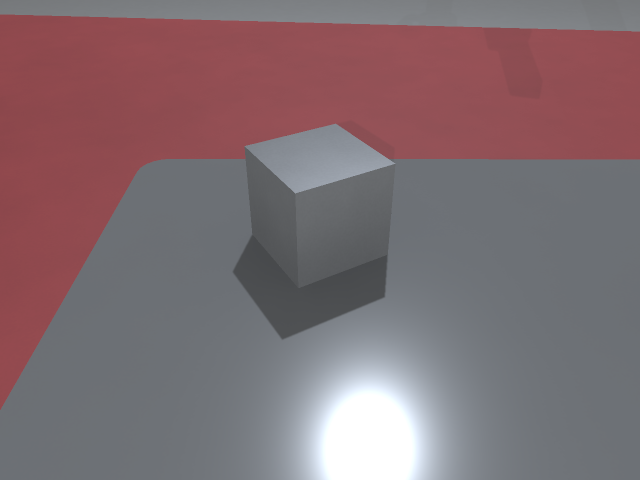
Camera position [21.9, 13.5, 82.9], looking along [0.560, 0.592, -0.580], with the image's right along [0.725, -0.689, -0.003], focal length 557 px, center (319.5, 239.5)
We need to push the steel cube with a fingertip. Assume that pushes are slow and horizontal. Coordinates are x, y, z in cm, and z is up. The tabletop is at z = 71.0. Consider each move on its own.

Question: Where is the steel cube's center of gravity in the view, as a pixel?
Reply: [318, 201]

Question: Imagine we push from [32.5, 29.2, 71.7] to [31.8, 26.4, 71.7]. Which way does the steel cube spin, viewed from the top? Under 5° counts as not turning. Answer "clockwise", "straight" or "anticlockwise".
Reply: anticlockwise

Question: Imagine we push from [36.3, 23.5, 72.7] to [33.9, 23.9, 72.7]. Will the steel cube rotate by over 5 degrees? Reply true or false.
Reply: true

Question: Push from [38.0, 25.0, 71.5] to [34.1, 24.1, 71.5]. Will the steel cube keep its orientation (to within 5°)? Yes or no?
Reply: No

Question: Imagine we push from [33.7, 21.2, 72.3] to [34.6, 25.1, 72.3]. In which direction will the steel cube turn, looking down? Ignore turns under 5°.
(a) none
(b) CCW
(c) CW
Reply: b
